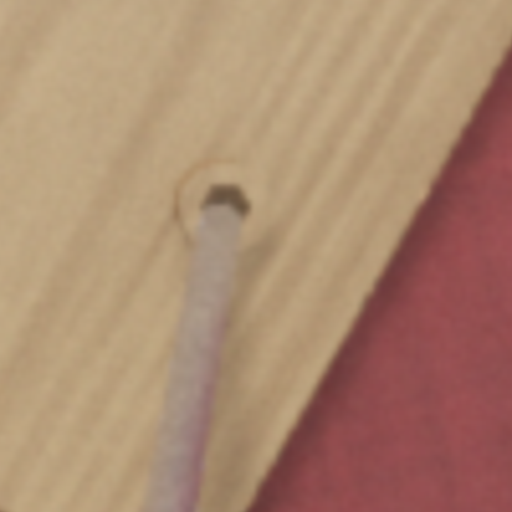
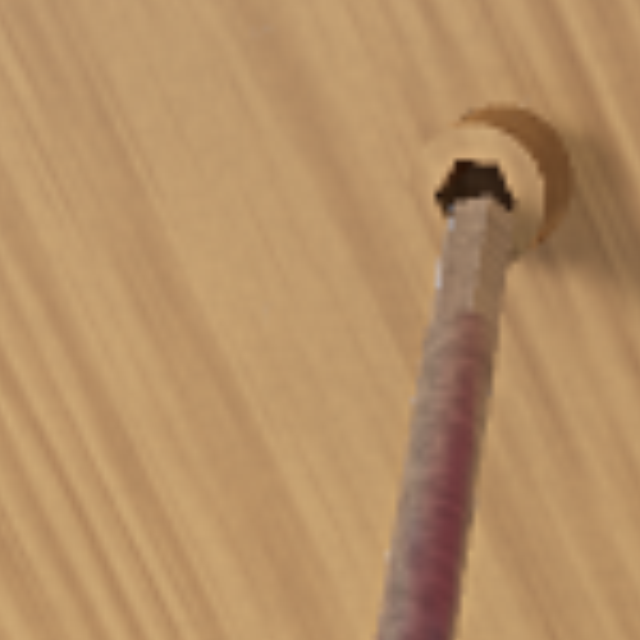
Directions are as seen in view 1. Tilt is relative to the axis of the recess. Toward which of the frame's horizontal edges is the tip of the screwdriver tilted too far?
Toward the top edge
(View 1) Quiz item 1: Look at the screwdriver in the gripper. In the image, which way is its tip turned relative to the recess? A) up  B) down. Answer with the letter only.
A
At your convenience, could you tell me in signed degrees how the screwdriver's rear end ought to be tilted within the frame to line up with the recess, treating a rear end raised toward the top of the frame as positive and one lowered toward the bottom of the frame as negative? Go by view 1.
+23°
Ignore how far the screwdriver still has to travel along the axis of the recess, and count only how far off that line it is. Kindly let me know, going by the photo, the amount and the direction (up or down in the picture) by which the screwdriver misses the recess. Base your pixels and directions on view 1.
Down, 1 mm
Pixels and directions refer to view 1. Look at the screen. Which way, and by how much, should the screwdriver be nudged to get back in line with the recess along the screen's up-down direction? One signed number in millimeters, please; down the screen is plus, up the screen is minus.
-1 mm
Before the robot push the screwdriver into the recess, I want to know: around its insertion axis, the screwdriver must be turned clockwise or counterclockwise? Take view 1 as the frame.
Clockwise
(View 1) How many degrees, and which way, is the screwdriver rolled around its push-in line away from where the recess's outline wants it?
13° counterclockwise.
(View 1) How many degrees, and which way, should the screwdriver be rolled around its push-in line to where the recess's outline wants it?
13° clockwise.
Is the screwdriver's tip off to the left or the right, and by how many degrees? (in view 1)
The right, 11°
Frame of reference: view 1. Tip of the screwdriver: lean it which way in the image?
Left
